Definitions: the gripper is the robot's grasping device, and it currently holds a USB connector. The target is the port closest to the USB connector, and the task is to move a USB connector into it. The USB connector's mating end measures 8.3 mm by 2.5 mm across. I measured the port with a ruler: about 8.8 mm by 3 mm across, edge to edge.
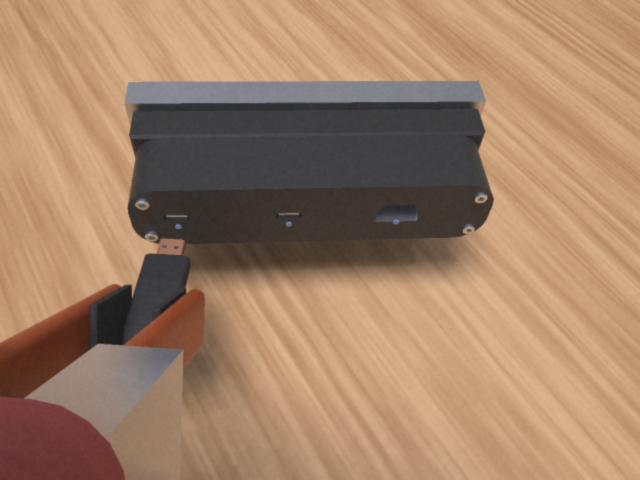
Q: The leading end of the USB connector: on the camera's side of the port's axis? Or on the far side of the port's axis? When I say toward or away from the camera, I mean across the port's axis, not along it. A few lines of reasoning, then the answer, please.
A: Tip at (173, 240), port at (176, 218)
Gap along the axis ≈ 10.4 mm
Pushed straight in, it lands at (175, 215)
Its miss has a component of 2.6 px towards the camera
Scale that way ≈ 1.94 px/mm
Offset = 2.6 / 1.94 = 1.3 mm
Final answer: Camera's side
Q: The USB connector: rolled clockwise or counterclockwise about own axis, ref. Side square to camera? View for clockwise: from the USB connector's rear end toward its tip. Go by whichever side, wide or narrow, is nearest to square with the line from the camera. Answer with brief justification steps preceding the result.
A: Across its tip, its midline runs from (160, 240) to (186, 241)
Square to the camera, that would run from (160, 237) to (186, 244)
So it's rolled about 19° counterclockwise
Final answer: Counterclockwise
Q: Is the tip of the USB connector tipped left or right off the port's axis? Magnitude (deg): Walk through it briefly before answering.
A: Tip at (173, 240)
20 mm back along its center line: (158, 295)
If it were straight, that would be at (168, 295)
The difference has a component of 9.4 px left
At about 3.51 px/mm, that's 9.4 / 3.51 = 2.7 mm
Its rear end leans asin(2.7 / 20) = 8° that way, so its tip points right
Final answer: 8 degrees right
